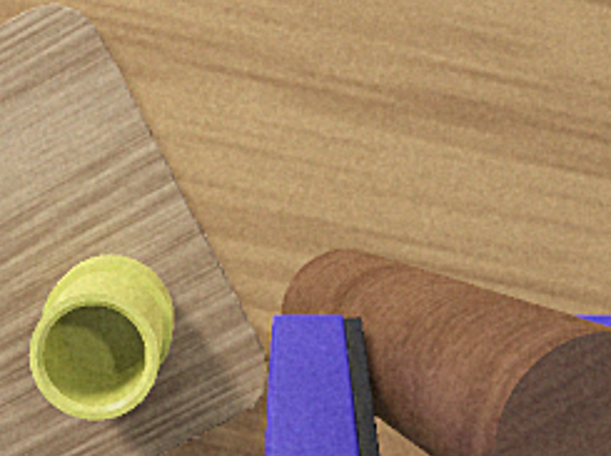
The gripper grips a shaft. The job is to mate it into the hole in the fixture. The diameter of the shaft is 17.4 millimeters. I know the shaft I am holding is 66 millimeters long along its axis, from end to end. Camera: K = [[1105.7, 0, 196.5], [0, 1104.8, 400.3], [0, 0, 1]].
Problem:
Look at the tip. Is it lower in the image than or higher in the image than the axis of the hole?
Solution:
higher

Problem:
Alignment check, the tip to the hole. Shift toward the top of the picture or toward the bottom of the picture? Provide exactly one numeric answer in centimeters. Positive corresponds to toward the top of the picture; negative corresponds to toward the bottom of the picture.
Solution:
-2.0

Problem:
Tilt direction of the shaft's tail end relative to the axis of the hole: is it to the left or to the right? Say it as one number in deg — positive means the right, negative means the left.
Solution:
10

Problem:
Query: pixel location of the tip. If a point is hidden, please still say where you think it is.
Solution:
(343, 313)

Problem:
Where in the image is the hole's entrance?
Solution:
(94, 357)

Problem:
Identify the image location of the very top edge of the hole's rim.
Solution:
(92, 305)

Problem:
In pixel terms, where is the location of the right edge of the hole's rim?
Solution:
(146, 357)

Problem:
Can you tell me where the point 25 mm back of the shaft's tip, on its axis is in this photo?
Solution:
(410, 346)

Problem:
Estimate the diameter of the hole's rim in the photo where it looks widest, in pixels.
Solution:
104

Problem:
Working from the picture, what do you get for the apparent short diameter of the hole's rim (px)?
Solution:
100

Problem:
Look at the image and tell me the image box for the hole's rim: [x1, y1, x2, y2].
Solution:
[42, 306, 145, 407]

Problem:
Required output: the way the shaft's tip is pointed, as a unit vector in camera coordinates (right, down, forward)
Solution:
[-0.18, -0.23, 0.96]

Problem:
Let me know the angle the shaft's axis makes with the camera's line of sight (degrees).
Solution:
20

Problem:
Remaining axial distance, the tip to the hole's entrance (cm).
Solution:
Can't tell exactly when looking along the axis: roughly 5.7 to 8 cm. A look from the side would help.

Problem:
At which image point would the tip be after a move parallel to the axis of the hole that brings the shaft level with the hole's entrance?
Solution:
(299, 255)
